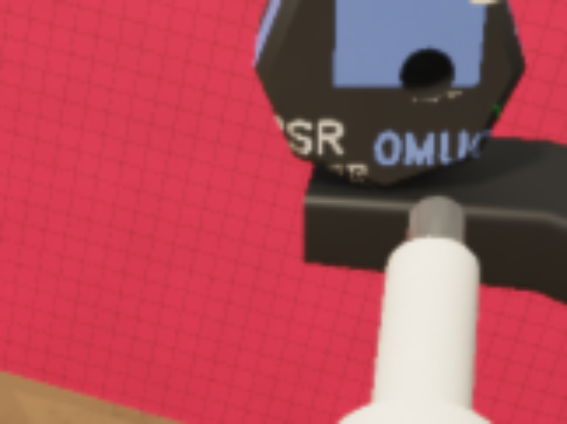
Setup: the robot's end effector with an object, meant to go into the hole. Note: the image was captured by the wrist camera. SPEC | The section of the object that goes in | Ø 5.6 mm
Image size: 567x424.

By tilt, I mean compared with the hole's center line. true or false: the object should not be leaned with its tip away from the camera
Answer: false
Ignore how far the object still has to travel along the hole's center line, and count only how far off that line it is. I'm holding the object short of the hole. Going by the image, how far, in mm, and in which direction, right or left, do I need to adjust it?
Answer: 0.7 mm, right
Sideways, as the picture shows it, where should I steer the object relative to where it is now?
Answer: Further right
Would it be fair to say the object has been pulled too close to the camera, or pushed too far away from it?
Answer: pushed
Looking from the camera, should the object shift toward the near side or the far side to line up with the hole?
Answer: Near side
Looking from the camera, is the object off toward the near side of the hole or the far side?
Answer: Far side
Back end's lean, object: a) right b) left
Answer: b
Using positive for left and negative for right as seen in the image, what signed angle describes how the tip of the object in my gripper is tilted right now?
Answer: -7.3°
